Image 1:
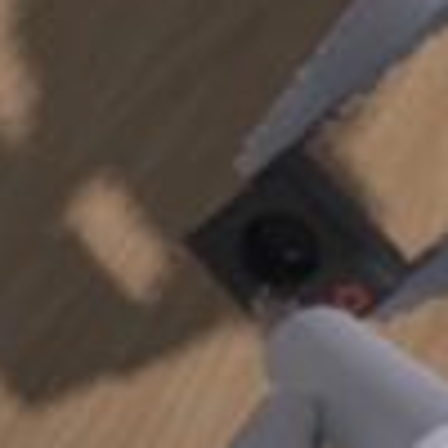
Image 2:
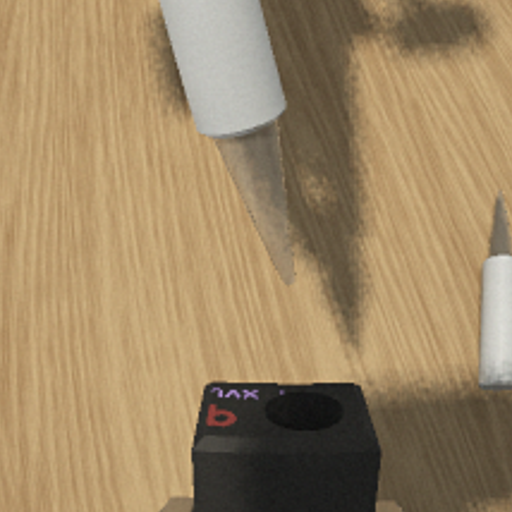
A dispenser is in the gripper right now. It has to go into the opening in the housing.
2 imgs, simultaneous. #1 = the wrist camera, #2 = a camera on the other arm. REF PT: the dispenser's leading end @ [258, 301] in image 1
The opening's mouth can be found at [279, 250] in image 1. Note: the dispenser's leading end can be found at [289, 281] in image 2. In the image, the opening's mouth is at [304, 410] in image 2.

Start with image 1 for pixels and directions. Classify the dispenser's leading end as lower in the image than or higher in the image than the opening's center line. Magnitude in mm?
lower, 4.4 mm
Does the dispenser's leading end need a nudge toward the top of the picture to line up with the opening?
yes
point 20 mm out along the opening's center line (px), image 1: [263, 270]
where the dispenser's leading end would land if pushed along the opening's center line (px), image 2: [286, 402]
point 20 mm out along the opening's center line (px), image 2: [308, 310]
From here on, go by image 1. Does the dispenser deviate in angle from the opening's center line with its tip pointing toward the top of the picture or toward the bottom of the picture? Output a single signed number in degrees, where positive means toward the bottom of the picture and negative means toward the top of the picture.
-2
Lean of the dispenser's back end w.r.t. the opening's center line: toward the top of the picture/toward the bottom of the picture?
down
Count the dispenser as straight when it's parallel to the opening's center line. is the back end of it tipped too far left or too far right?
right
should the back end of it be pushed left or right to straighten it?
left
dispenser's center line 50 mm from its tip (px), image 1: [369, 403]
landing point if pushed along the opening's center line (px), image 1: [277, 274]
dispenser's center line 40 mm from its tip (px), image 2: [225, 60]
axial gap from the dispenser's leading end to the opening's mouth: 24.2 mm
